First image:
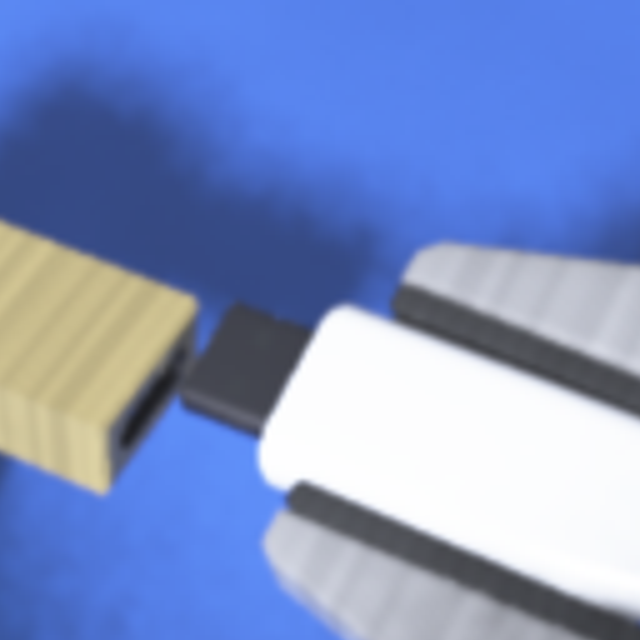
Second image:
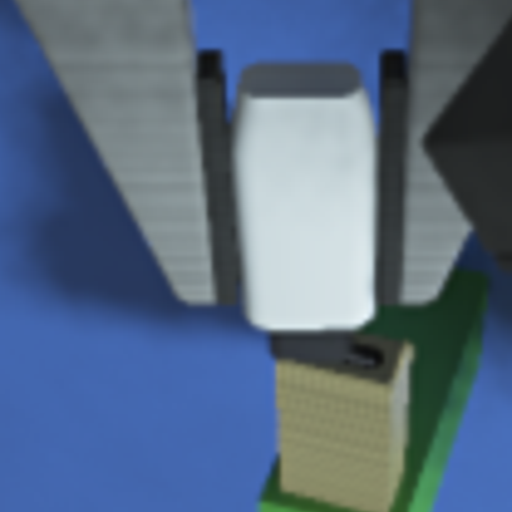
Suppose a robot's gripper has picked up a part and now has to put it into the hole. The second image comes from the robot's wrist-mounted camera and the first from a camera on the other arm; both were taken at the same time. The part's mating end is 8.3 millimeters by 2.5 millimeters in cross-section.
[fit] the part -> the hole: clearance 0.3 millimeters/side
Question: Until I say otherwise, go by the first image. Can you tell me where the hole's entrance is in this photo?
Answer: (154, 398)

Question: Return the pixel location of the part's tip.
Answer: (207, 353)

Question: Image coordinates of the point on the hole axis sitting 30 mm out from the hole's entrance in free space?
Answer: (570, 574)

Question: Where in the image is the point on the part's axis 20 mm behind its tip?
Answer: (487, 464)

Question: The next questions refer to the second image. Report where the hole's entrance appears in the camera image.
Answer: (343, 351)

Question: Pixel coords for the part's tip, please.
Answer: (310, 353)

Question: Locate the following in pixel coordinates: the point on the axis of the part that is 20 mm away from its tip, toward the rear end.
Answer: (305, 210)

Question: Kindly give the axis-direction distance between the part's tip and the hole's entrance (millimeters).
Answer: 3

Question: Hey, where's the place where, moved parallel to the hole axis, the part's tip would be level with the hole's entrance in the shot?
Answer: (310, 371)

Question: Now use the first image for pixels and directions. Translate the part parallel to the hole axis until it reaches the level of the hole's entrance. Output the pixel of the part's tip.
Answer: (170, 339)

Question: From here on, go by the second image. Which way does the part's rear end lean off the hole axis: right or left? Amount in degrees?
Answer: 0 deg

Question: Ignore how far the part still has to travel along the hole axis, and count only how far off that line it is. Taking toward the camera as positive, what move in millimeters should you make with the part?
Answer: -3 mm

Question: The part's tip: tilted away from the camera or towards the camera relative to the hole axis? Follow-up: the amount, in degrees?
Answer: 2 deg away

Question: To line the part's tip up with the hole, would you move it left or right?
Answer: Right

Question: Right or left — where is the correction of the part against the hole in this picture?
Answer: Right

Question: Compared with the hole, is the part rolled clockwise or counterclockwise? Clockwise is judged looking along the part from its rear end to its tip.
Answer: Counterclockwise

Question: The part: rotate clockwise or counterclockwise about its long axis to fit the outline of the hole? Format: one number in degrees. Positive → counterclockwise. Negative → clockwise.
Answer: -17

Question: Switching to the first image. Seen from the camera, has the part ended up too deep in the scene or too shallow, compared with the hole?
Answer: Too shallow
